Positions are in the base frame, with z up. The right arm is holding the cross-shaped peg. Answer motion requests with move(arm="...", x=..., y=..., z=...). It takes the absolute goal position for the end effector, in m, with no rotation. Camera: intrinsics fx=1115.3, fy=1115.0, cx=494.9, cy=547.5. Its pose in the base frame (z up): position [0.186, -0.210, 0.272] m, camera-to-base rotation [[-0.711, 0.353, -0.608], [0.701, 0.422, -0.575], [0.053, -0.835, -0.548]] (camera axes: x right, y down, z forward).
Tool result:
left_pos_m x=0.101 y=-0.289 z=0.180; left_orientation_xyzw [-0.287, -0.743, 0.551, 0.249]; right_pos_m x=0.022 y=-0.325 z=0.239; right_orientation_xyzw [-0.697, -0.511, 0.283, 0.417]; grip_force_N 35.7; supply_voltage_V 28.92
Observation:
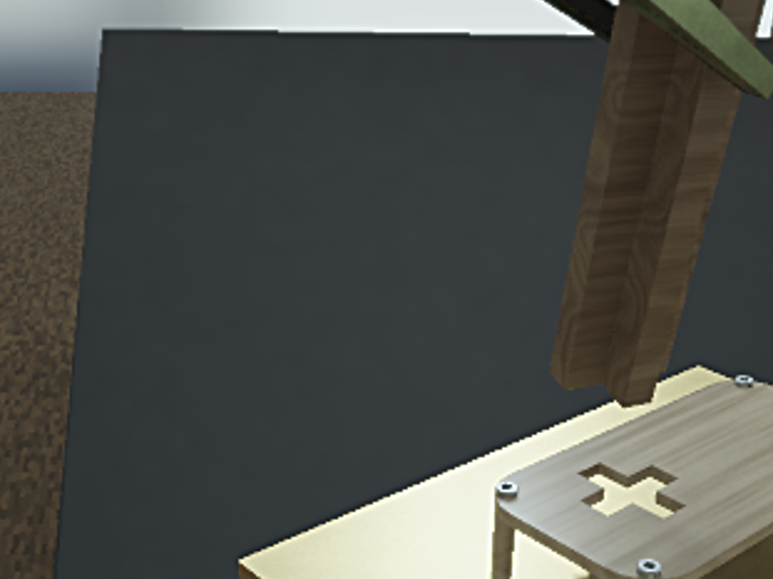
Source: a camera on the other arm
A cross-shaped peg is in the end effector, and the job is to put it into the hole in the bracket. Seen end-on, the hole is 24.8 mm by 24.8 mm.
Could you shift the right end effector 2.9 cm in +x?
move(arm="right", x=0.051, y=-0.325, z=0.239)
